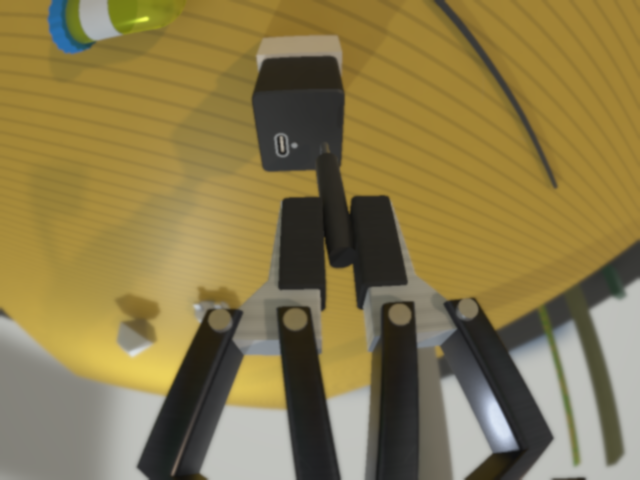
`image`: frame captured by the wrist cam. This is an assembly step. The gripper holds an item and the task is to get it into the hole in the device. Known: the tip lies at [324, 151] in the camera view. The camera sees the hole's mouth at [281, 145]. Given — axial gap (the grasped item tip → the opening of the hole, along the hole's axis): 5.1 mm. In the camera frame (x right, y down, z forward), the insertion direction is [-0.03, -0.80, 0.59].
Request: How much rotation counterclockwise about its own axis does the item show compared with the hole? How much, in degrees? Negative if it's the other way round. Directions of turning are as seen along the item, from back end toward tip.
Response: 0
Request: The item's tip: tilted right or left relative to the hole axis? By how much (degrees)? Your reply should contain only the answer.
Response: Left, 4°
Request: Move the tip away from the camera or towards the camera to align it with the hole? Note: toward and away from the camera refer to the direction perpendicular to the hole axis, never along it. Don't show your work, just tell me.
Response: Away
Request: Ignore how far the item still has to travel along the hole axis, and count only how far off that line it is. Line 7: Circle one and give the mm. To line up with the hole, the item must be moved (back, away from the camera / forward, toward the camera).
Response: Back, away from the camera, 1.4 mm
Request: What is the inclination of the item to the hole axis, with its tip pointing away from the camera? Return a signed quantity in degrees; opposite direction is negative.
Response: 0
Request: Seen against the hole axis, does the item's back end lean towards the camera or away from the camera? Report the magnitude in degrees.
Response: 0°
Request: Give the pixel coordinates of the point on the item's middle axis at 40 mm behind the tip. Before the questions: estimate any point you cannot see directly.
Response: [340, 251]
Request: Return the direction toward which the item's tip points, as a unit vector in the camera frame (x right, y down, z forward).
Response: [-0.10, -0.80, 0.59]
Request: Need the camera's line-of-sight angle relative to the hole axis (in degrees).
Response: 37°
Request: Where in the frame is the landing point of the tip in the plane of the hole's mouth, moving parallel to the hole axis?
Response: [323, 142]
